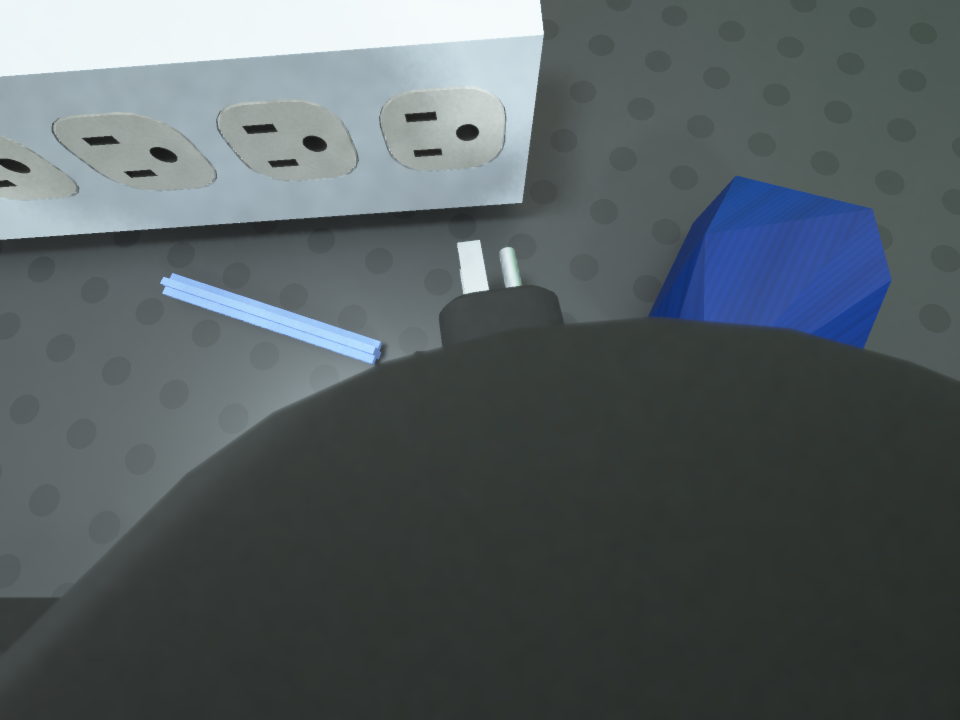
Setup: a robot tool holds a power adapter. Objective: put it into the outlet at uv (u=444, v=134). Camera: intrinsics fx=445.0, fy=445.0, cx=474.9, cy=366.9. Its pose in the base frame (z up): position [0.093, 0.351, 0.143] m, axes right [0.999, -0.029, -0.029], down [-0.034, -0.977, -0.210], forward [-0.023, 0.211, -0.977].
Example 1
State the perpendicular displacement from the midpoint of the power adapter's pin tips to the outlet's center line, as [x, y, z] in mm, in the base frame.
[-9.1, -0.3, 21.0]
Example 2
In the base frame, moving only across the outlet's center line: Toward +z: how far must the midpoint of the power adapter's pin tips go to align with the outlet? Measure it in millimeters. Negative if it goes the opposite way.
+21.0
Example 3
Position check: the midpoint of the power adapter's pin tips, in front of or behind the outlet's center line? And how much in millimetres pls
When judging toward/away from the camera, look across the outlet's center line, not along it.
Behind, 20.9 mm
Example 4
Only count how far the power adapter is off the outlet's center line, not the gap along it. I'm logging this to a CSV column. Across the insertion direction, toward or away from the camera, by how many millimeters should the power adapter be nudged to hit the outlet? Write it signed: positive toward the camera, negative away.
20.9
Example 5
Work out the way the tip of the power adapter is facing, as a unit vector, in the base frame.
[-0.12, 0.98, -0.16]
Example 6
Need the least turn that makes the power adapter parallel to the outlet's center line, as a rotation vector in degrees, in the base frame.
[10, 0, -5]
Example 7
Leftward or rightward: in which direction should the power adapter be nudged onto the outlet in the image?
Leftward
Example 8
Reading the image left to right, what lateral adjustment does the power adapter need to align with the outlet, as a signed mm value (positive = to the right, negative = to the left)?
-9.4 mm
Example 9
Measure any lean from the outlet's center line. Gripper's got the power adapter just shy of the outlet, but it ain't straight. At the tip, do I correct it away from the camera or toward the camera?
Toward
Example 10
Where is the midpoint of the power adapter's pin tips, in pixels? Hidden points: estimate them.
[486, 253]
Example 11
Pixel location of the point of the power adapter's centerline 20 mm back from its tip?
[497, 313]
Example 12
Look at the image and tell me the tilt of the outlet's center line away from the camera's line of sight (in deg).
50°
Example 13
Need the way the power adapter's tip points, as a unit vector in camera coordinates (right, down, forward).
[-0.14, -0.92, 0.37]
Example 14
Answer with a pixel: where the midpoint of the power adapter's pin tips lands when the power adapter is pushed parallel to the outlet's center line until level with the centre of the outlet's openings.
[481, 182]
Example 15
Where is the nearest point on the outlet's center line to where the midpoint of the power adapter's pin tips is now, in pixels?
[448, 216]
